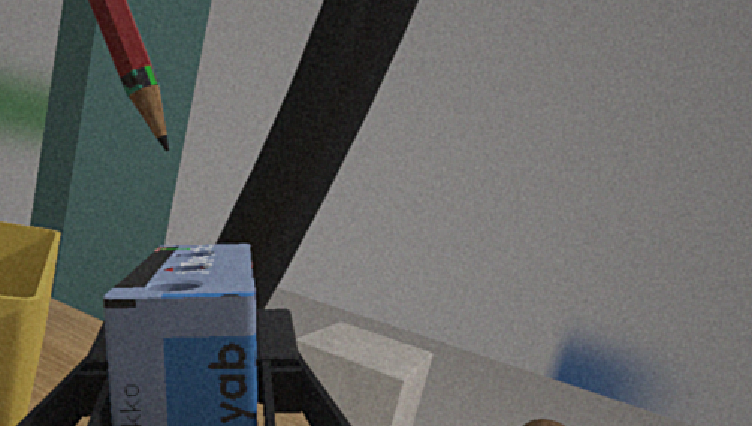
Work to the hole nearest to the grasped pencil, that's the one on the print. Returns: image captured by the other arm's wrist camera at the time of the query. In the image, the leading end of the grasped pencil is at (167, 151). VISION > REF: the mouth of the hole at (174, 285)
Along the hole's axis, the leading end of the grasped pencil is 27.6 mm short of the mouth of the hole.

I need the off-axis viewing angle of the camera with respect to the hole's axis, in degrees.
78°
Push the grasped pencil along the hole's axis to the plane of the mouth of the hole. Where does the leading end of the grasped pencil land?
(174, 290)
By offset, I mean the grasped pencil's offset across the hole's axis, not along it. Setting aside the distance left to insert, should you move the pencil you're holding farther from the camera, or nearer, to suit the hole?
Farther
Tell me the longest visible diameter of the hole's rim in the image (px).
54 px
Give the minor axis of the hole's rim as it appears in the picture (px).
11 px
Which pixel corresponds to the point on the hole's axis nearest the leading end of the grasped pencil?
(167, 152)
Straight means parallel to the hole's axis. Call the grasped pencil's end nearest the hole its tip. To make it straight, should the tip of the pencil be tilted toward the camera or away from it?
The tip should be tilted 5° away from the camera.
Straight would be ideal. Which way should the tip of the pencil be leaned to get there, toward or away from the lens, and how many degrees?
Away from the lens, 5°
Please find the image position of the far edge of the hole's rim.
(173, 279)
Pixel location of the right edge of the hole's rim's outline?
(200, 283)
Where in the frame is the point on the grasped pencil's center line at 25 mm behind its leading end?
(116, 23)
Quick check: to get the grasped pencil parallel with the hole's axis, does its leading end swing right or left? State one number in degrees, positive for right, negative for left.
-19
